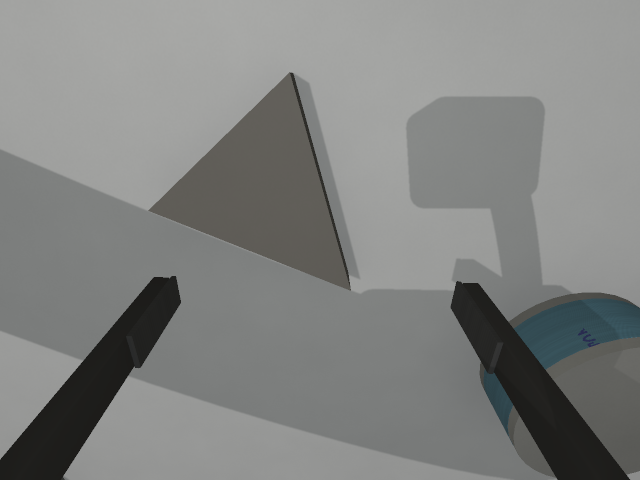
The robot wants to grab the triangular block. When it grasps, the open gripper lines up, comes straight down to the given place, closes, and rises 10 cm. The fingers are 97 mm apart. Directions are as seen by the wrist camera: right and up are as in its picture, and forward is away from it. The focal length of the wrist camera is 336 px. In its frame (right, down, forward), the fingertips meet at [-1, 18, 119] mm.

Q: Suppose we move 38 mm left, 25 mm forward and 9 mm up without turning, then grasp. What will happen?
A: A finger hits the triangular block on the way in.

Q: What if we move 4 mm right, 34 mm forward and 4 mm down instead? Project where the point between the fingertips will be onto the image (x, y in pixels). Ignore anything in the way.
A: [326, 288]
